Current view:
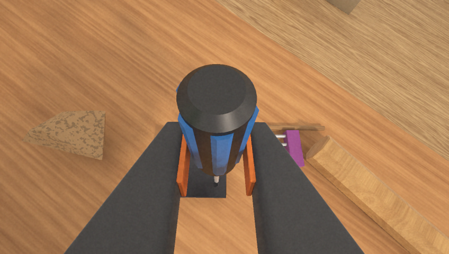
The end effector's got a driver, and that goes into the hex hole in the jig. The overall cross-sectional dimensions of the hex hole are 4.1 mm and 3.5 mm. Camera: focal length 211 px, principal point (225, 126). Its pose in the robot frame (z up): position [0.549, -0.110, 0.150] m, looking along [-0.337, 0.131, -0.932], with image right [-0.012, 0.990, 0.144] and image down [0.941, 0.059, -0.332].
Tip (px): (216, 180)
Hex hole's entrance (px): (215, 184)
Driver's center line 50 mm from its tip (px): (216, 164)
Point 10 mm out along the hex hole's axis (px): (216, 183)
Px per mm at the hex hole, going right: 1.3
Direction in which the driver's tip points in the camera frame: [-0.04, 0.41, 0.91]

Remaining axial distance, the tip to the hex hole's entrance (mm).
Can't tell exactly from nearly end-on: about 5 to 24 mm. A side view would help.
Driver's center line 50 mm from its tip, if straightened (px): (226, 172)
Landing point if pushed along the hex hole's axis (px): (215, 181)
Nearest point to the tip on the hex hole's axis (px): (216, 183)

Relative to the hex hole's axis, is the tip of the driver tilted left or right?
Right

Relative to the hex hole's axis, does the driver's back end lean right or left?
Left

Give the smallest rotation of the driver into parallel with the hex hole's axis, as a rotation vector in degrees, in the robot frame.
[-6, 4, 0]

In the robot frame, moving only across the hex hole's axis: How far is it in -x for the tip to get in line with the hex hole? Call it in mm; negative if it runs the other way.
-2.1

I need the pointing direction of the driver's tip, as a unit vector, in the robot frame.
[0.08, 0.11, -0.99]

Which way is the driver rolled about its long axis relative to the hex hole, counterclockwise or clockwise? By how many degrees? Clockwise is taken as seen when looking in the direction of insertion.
Can't tell exactly from this view: probably between 21 deg clockwise and 34 deg counterclockwise. A closer look or another angle would help.

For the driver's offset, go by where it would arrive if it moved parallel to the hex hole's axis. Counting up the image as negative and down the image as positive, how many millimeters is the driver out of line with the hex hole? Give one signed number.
-2.1 mm

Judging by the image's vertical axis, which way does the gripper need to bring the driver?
Down

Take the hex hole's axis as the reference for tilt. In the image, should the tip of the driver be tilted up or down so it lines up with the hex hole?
up

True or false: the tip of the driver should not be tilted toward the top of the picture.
False
